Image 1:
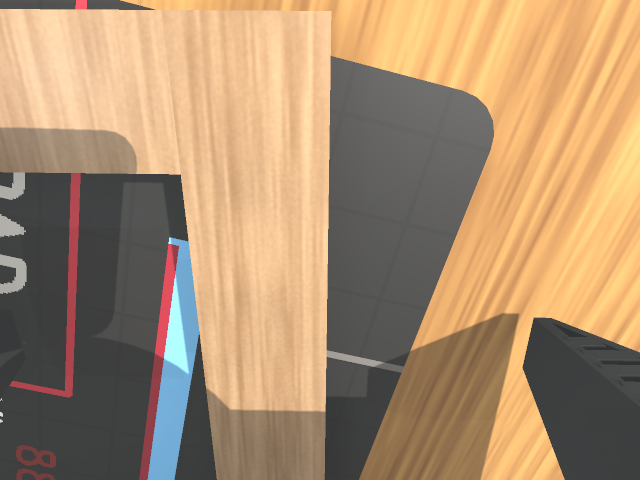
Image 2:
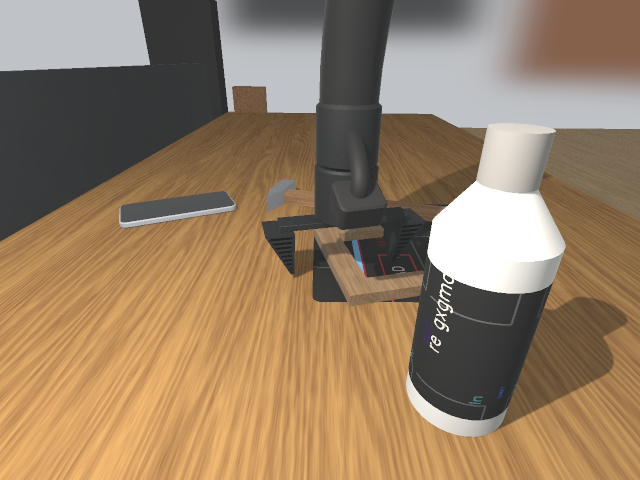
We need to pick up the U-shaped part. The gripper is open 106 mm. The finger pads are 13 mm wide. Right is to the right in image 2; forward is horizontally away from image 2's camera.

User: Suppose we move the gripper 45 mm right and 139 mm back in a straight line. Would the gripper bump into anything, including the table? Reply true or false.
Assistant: true
